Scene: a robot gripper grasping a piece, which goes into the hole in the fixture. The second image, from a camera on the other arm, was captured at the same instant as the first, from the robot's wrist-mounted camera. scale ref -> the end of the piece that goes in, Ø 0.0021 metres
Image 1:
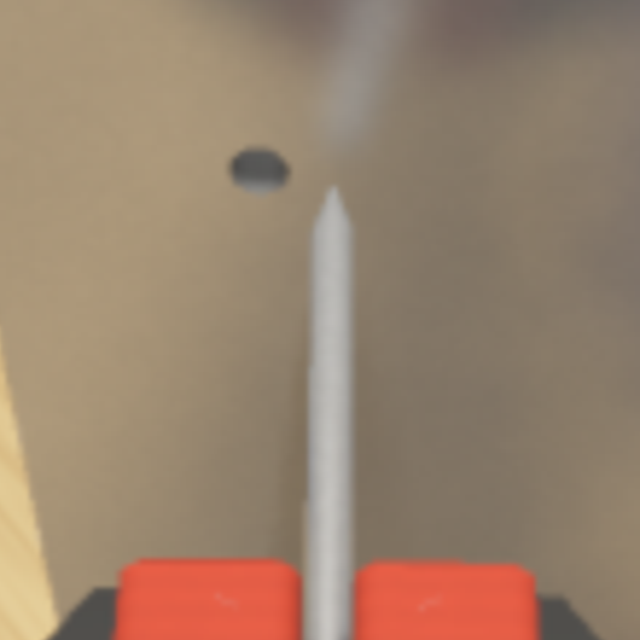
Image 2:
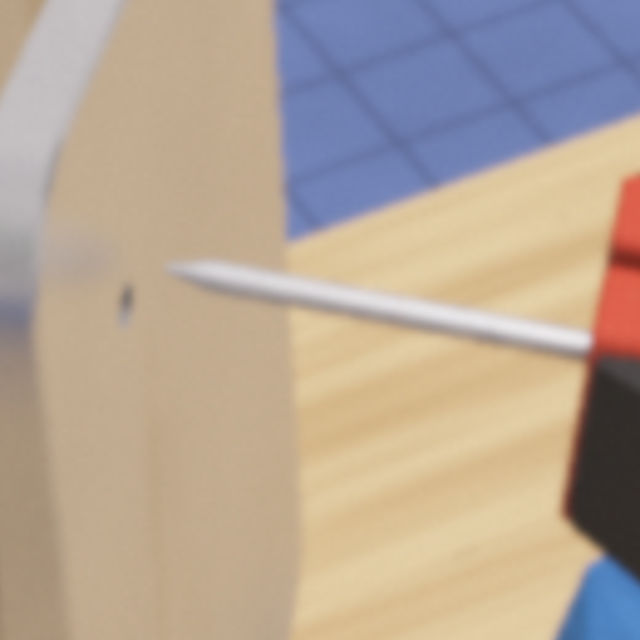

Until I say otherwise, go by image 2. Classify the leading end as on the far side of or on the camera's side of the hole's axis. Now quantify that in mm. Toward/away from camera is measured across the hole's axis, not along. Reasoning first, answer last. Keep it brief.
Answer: Image 2: leading end at (163, 267), hole at (126, 306)
Image 1: leading end at (333, 189), hole at (259, 171)
Let g be the gap along the axis, d the offset away from image 2's camera, and s the offset downward in image 2
s ≈ -2.9 mm
In image 2 it looks 2.1 mm out along the axis: 0.97 g + 0.25 d = 2.1
In image 1 it looks 4.1 mm across the axis (right is positive): 0.83 d - 0.56 s = 4.1
Solving: g = 1.4 mm, d = 3.0 mm
=> Far side, 3.0 mm

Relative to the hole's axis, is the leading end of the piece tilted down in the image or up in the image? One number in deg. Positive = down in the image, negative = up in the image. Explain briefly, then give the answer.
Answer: Leading end at (163, 267)
20 mm back along its center line: (460, 323)
If it were straight, that would be at (458, 306)
The difference has a component of 16.6 px down in the image
At about 15.25 px/mm, that's 16.6 / 15.25 = 1.1 mm
Its rear end leans asin(1.1 / 20) = 3° that way, so its leading end points up in the image
=> -3

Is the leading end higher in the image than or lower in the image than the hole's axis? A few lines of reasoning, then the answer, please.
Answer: Leading end at (163, 267), hole at (126, 306)
Gap along the axis ≈ 1.5 mm
Pushed straight in, it lands at (142, 264)
Its miss has a component of 43.6 px up in the image
Scale that way ≈ 15.15 px/mm
Offset = 43.6 / 15.15 = 2.9 mm
=> Higher

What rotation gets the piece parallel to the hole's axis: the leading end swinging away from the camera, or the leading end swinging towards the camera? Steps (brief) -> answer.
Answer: If it were straight, the piece would be seen about 76° from end-on
It's seen about 84° from end-on
Its rear end leans 84 - 76 = 8° away from the camera, so its leading end points towards the camera
=> Away
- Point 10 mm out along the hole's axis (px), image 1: (239, 291)
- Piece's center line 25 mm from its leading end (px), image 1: (328, 587)
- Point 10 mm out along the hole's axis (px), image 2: (273, 326)
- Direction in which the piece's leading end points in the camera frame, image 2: [-0.98, -0.18, 0.09]
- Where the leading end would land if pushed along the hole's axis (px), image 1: (335, 172)
